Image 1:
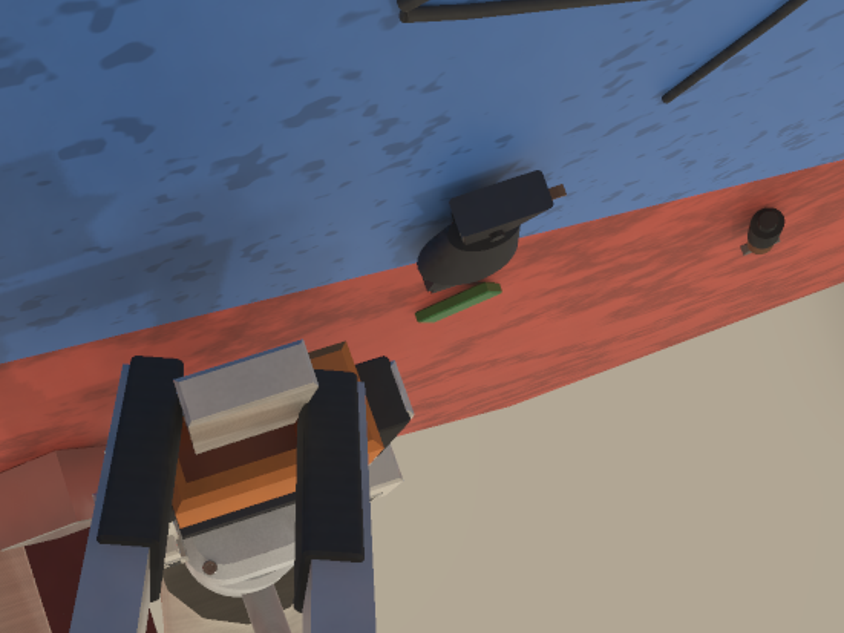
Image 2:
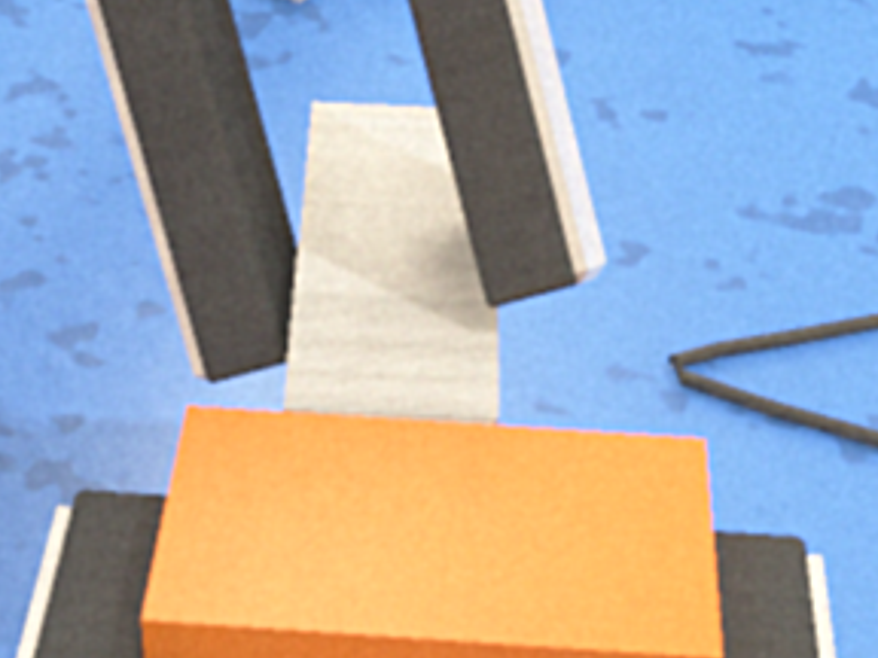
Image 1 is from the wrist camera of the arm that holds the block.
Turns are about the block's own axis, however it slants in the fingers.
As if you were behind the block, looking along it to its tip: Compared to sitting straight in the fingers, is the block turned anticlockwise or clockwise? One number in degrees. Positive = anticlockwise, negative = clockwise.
22

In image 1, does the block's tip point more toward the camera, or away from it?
away

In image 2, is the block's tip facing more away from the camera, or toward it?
toward

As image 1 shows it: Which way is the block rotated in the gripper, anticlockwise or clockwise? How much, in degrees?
anticlockwise, 22 deg
